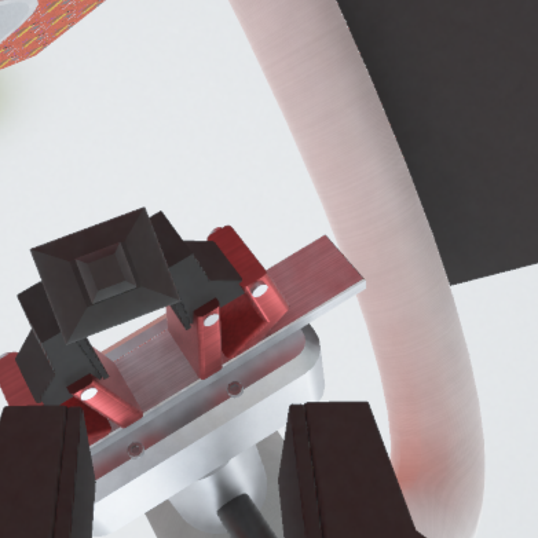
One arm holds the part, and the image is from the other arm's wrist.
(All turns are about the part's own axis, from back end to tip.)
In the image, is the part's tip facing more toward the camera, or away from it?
Toward
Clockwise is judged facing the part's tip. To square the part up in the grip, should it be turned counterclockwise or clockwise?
Counterclockwise
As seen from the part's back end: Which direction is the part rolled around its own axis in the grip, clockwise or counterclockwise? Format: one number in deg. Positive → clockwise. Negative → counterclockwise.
-10
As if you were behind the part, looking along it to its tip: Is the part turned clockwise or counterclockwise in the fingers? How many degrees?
Counterclockwise, 10 deg
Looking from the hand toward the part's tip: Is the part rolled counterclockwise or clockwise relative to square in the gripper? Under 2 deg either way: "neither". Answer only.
Counterclockwise
